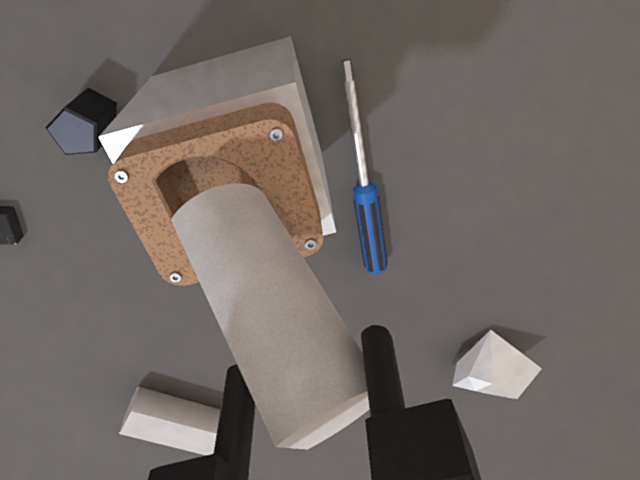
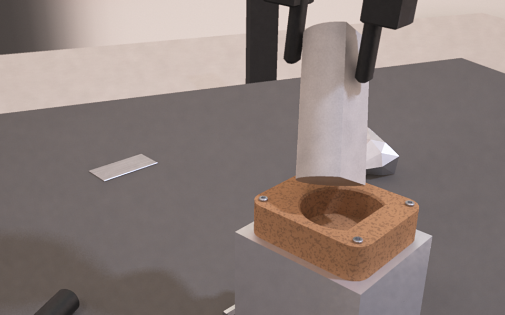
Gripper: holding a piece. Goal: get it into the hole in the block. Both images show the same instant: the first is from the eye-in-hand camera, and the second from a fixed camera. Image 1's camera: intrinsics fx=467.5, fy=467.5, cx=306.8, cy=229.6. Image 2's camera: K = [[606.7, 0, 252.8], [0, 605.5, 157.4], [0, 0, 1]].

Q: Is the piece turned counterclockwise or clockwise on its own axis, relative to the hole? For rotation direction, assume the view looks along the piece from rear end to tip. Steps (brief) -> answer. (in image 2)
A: Across its tip, its midline runs from (306, 181) to (361, 181)
Matched to the hole, that would run from (309, 182) to (359, 180)
So it's rolled about 8° counterclockwise
=> counterclockwise

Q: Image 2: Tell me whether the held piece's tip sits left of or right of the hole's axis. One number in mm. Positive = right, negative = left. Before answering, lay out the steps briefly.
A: Tip at (333, 181), hole at (342, 207)
Gap along the axis ≈ 11.6 mm
Pushed straight in, it lands at (331, 203)
Its miss has a component of 11.6 px left
Scale that way ≈ 2.14 px/mm
Offset = 11.6 / 2.14 = 5.4 mm
=> -5.4

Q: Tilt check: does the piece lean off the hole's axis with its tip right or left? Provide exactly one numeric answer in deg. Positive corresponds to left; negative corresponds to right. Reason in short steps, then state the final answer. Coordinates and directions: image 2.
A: Tip at (333, 181)
50 mm back along its center line: (337, 78)
If it were straight, that would be at (341, 78)
The difference has a component of 4.4 px left
At about 2.21 px/mm, that's 4.4 / 2.21 = 2.0 mm
Its rear end leans asin(2.0 / 50) = 2° that way, so its tip points right
=> -2

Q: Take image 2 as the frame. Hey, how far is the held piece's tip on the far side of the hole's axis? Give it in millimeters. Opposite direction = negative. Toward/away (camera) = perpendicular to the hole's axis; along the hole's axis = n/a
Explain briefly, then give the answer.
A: Image 2: tip at (333, 181), hole at (342, 207)
Image 1: tip at (218, 222), hole at (206, 211)
Let g be the gap along the axis, d the offset away from image 2's camera, and s the offset to the right in image 2
s ≈ -5.4 mm
In image 2 it looks 11.5 mm out along the axis: 0.88 g + 0.48 d + 0.01 s = 11.5
In image 1 it looks 4.7 mm across the axis (right is positive): 0.91 d - 0.4 s = 4.7
Solving: g = 11.6 mm, d = 2.8 mm
=> 2.8

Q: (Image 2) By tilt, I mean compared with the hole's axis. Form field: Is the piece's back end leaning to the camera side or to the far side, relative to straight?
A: The back end leans 34° to the far side.

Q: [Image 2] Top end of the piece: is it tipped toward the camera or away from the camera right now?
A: away
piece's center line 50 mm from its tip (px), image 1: (287, 353)
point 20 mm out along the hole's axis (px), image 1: (198, 243)
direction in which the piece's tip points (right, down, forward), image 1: [-0.47, -0.73, 0.49]
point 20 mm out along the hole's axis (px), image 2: (346, 168)
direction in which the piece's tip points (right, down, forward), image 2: [-0.06, 0.99, -0.16]
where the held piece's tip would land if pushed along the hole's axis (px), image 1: (222, 205)
